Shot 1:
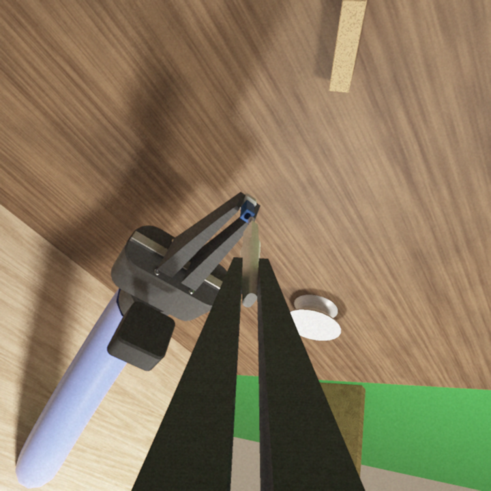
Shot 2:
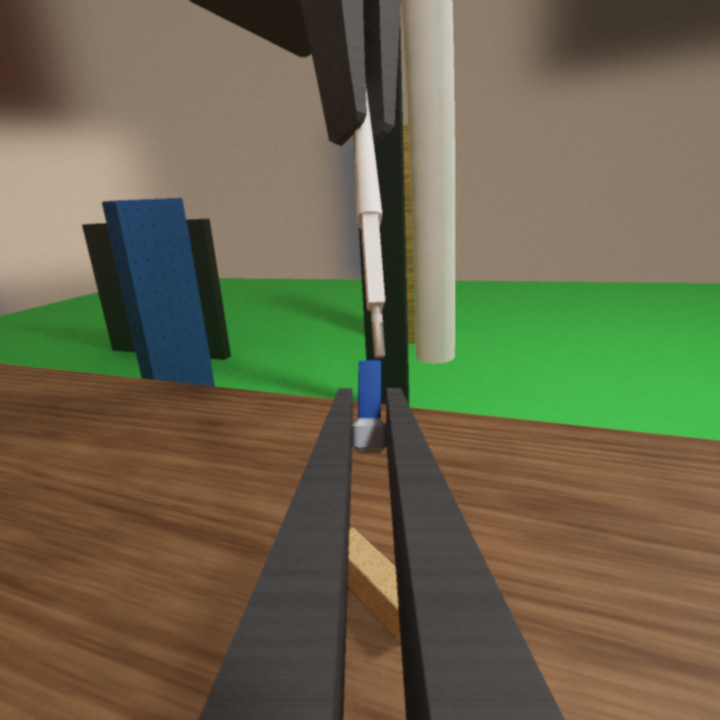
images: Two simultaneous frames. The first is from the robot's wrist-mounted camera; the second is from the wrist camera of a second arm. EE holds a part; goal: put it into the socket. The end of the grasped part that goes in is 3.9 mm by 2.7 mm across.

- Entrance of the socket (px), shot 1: (247, 216)
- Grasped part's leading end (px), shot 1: (250, 219)
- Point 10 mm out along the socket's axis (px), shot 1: (247, 223)
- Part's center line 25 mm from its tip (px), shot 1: (250, 235)
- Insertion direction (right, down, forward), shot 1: [0.00, -0.48, 0.88]
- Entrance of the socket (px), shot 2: (369, 361)
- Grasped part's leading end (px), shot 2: (379, 356)
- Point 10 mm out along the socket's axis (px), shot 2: (369, 324)
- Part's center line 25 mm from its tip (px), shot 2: (373, 268)
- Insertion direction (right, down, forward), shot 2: [0.00, 0.99, -0.11]
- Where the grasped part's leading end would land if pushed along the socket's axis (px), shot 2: (379, 361)
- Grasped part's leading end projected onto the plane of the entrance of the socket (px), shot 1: (250, 218)
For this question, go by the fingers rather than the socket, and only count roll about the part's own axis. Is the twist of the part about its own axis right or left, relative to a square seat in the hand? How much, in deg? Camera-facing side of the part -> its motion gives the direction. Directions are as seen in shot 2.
Can't tell exactly from this view: probably between 54 degrees left and 21 degrees left. A closer look or another angle would help.
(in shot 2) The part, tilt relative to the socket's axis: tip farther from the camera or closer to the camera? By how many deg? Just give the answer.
4 degrees closer
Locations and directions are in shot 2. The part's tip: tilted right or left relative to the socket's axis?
Right
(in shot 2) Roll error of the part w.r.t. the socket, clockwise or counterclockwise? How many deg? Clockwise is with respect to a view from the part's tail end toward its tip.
Hard to tell from this view: somewhere between 21 degrees clockwise and 12 degrees counterclockwise. I'd look again from closer, or from another side.
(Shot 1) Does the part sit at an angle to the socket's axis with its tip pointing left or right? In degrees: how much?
1 degree right
